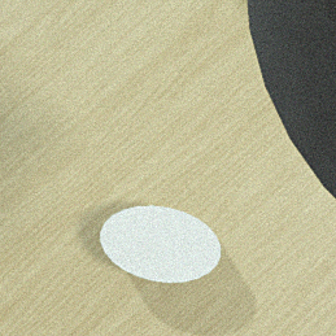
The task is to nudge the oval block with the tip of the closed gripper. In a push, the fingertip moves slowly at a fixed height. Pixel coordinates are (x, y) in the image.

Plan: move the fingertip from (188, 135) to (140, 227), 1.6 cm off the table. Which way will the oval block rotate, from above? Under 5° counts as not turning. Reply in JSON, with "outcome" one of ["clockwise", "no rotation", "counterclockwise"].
{"outcome": "counterclockwise"}
